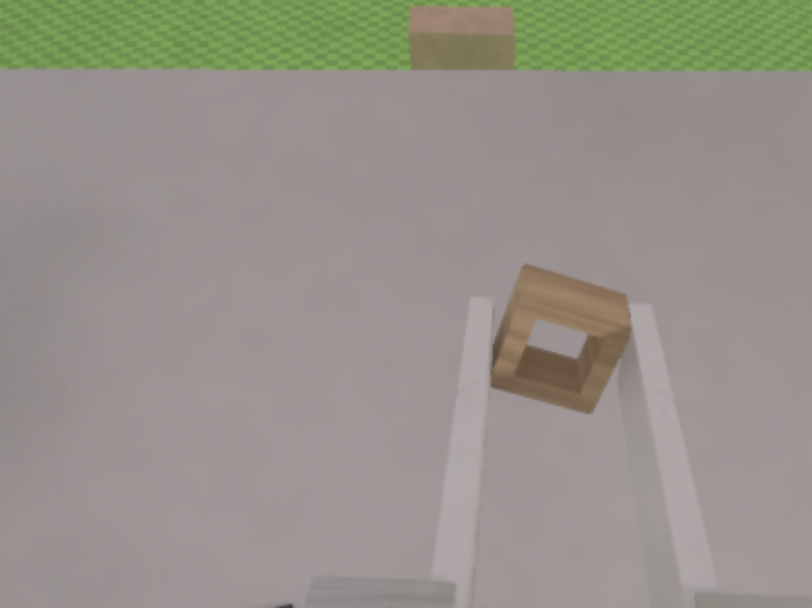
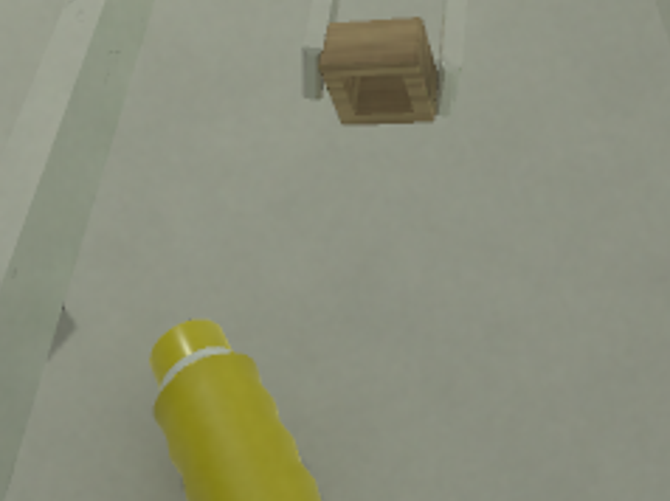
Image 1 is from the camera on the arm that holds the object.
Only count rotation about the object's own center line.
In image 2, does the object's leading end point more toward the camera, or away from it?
toward
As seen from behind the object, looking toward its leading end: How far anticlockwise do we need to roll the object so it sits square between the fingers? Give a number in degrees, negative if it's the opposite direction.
16
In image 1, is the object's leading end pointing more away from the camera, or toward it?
away
